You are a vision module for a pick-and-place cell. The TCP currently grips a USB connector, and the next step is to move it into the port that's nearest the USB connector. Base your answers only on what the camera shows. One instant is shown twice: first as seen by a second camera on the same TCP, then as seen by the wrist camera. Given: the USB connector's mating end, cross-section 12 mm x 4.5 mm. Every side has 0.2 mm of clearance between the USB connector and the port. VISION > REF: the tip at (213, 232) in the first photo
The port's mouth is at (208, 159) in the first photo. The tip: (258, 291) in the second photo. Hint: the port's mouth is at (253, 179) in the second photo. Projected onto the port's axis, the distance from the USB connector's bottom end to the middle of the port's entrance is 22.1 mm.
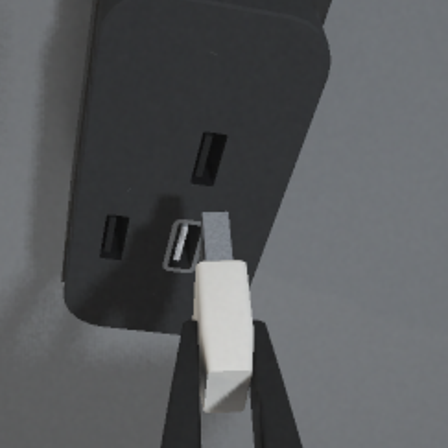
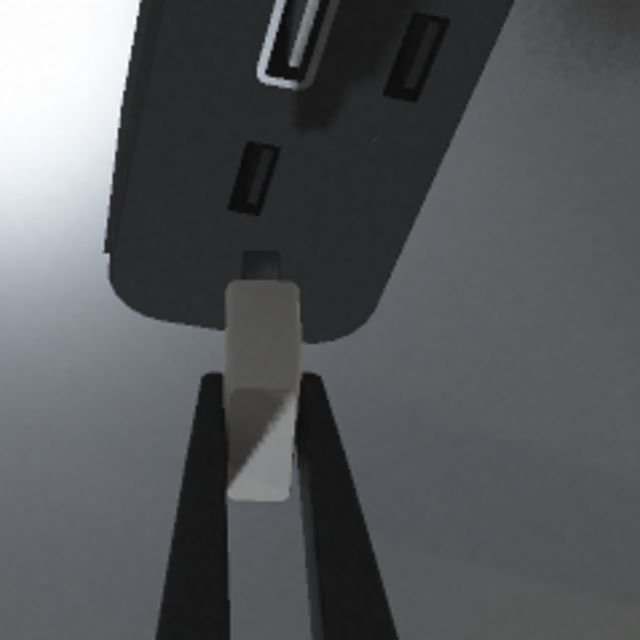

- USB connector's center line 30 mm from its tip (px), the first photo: (226, 386)
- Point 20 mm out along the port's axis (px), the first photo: (215, 226)
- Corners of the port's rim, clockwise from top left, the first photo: (203, 131), (228, 134), (213, 186), (189, 183)
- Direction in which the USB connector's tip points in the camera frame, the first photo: [-0.04, -0.87, 0.50]
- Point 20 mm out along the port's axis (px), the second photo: (254, 277)
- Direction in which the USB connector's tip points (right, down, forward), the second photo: [0.04, -0.59, 0.81]
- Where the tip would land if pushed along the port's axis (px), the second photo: (257, 182)
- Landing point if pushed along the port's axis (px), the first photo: (205, 158)

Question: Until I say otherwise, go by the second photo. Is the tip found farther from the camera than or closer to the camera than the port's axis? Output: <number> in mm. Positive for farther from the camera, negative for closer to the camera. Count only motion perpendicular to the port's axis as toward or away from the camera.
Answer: 0

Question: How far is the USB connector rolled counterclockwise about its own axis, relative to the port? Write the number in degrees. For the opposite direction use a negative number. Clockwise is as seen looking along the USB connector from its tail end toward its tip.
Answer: +11.1

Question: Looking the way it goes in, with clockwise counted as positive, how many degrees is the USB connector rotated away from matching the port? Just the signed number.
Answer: -11.1

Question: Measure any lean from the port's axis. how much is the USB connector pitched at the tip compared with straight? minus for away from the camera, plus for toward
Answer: -12.3°
